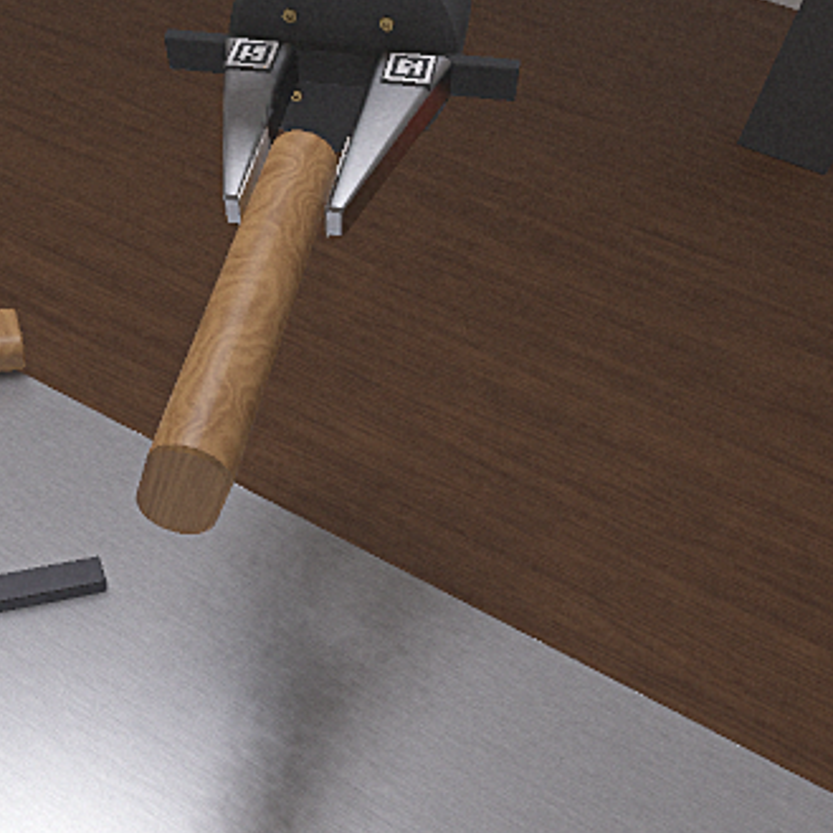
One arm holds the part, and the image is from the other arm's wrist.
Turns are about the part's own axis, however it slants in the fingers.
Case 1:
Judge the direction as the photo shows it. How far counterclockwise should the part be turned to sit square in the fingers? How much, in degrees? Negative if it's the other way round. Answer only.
20

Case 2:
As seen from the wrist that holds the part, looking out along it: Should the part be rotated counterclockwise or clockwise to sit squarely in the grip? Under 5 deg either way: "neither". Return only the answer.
clockwise

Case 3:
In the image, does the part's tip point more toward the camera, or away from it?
toward

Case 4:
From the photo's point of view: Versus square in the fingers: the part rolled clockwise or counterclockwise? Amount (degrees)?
20 deg clockwise

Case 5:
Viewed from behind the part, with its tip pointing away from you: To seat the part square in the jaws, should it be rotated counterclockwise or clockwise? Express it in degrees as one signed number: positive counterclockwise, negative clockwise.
-20
